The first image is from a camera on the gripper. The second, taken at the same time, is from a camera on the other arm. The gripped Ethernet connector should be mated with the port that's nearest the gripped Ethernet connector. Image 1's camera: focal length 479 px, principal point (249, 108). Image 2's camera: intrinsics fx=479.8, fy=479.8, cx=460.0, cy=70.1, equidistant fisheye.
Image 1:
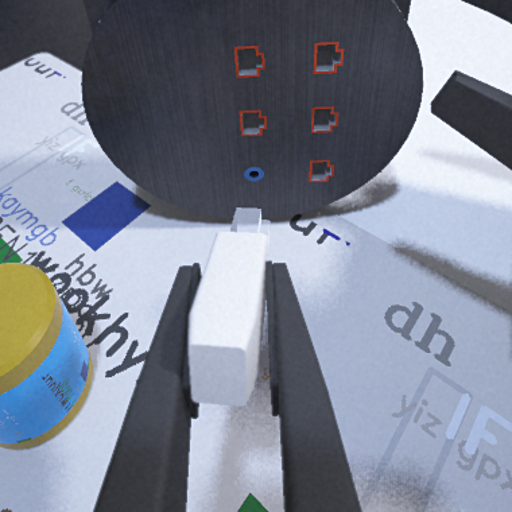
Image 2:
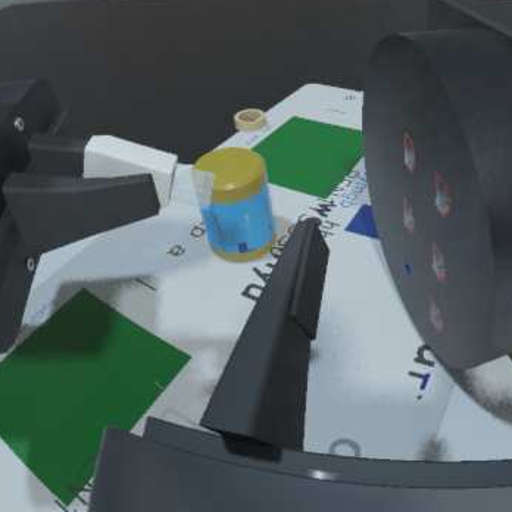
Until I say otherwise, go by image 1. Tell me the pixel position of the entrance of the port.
(247, 62)
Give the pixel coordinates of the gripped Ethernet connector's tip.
(249, 226)
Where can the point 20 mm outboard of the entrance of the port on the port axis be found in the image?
(247, 92)
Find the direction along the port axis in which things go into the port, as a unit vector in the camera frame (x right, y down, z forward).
[-0.01, -0.62, 0.79]
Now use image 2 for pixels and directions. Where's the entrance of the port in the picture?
(408, 153)
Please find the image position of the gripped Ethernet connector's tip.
(212, 192)
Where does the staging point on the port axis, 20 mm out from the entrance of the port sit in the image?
(358, 161)
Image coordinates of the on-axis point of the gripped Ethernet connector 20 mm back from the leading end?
(159, 178)
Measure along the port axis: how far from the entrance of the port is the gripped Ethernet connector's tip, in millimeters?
76 mm
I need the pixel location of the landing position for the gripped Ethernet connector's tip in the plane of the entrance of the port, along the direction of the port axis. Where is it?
(408, 161)
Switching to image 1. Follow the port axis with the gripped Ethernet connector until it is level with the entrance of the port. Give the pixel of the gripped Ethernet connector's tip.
(247, 70)
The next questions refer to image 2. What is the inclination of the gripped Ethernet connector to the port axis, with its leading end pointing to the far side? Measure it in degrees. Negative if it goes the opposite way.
6
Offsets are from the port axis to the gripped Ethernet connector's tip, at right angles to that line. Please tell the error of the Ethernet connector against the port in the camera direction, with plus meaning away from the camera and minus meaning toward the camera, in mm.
+2 mm
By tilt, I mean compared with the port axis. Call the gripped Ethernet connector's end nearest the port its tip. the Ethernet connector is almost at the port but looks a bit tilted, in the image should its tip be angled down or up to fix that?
its tip should be angled up.
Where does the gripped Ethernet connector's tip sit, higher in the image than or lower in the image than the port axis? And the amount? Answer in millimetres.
3 mm lower
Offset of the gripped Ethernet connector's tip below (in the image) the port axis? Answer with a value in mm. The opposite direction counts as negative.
3
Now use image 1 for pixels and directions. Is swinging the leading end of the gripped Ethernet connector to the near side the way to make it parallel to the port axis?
yes
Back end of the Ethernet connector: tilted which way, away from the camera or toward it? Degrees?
Toward the camera, 21°
